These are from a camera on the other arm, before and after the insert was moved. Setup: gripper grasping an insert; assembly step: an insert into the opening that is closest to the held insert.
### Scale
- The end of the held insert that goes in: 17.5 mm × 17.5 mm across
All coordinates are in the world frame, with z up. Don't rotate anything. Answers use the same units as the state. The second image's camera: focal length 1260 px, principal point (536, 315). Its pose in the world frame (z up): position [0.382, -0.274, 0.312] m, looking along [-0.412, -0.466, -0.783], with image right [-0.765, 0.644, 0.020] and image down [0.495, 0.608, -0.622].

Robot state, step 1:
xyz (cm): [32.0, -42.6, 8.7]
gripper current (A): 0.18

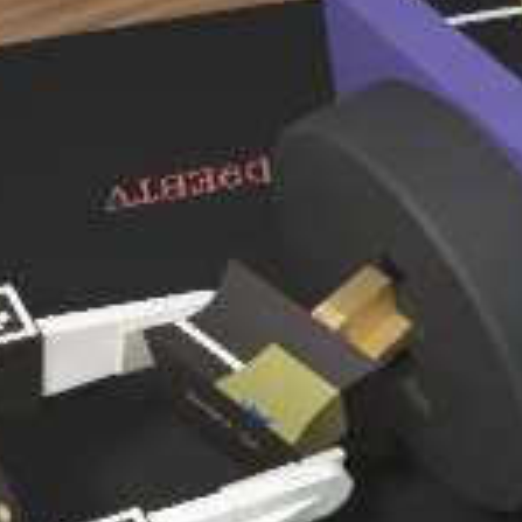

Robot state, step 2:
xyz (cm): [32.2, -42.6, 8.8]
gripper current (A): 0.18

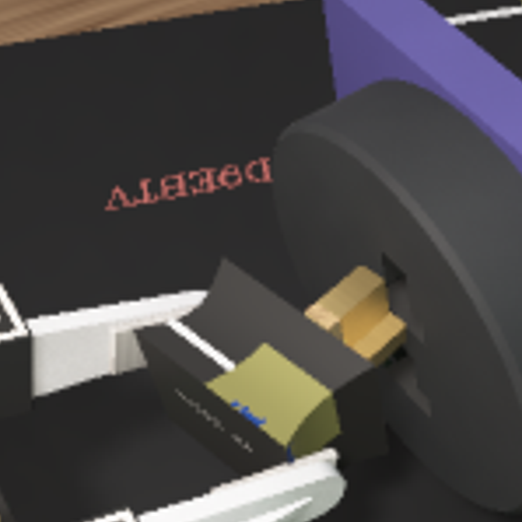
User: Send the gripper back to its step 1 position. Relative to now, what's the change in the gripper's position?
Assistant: [-0.2, 0.0, -0.1]

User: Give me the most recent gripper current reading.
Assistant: 0.18 A
